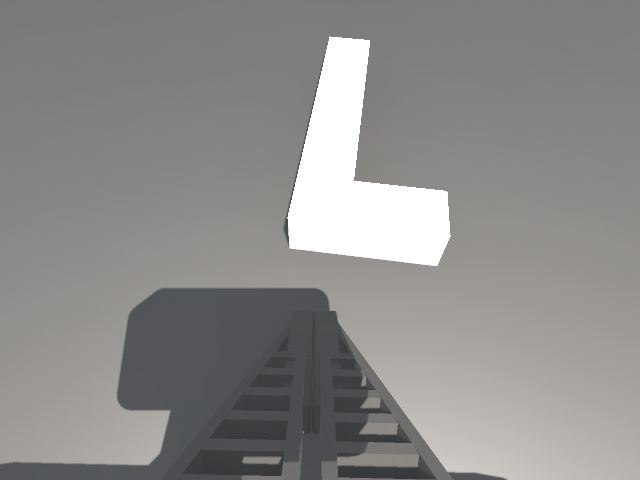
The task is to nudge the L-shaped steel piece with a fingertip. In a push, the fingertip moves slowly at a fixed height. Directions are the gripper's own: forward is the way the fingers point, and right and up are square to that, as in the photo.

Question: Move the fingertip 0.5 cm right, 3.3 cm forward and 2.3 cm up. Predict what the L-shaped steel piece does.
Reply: It slides along with almost no turn.

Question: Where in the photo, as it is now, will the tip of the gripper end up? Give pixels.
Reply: (333, 212)

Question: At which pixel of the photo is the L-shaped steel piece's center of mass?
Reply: (347, 145)
